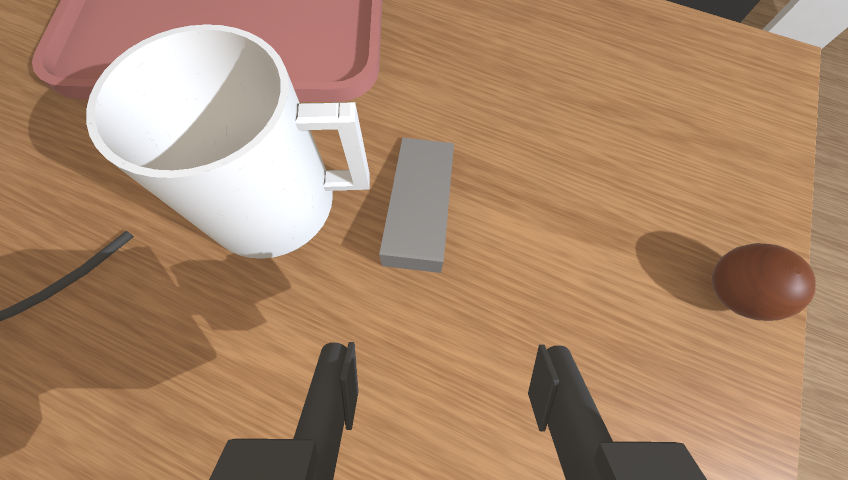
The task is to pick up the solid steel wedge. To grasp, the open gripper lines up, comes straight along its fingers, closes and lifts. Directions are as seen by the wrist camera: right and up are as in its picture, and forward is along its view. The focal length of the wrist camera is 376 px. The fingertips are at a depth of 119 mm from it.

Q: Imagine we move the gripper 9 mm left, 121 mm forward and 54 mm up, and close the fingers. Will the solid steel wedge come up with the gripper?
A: Yes

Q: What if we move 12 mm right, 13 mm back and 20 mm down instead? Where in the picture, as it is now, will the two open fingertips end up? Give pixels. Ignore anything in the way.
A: (392, 454) and (588, 455)

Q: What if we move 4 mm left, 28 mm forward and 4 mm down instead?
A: (359, 352) and (502, 354)

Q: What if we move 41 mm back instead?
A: (320, 435) and (590, 437)

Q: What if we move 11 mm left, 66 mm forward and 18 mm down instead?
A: (358, 358) and (471, 360)
